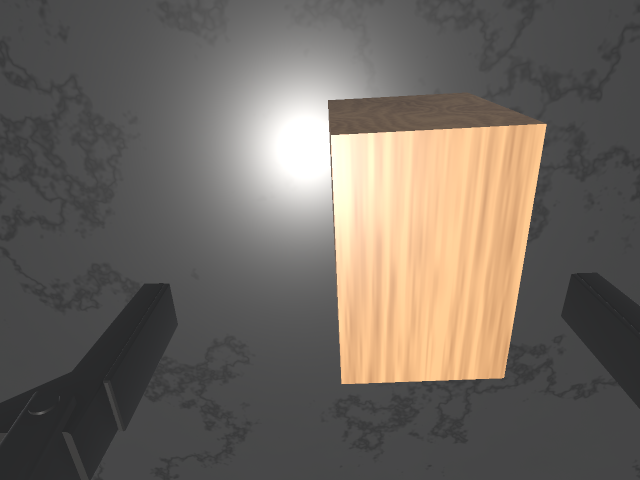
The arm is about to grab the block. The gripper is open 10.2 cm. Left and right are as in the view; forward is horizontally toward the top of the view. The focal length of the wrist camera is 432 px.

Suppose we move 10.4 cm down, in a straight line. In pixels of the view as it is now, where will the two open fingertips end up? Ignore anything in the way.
[241, 182] and [454, 176]

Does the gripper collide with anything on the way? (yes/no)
yes
